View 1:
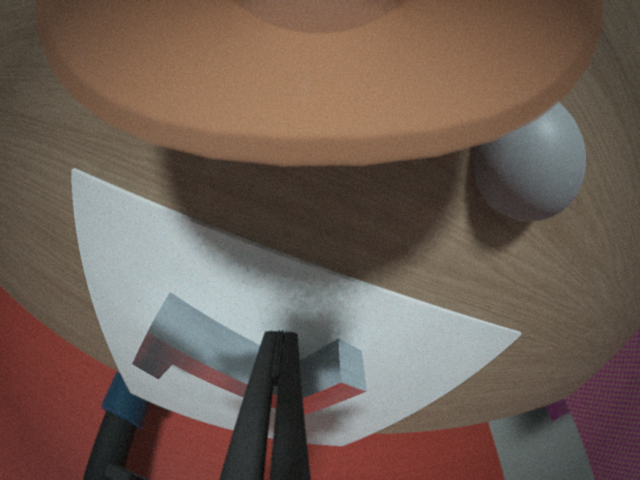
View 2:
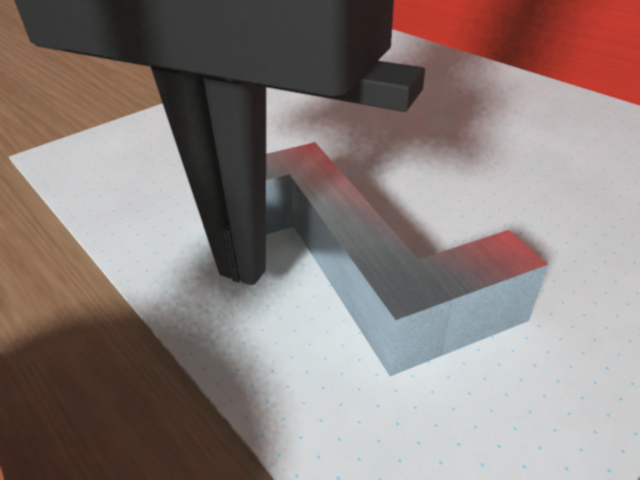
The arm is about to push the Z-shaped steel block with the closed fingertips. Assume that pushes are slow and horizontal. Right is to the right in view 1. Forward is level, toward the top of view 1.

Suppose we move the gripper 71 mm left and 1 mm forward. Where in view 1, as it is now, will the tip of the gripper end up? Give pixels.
(151, 322)

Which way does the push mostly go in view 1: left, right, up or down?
left

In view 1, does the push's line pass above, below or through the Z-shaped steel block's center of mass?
Above it

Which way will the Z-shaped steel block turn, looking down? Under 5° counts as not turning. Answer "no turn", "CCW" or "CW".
CCW
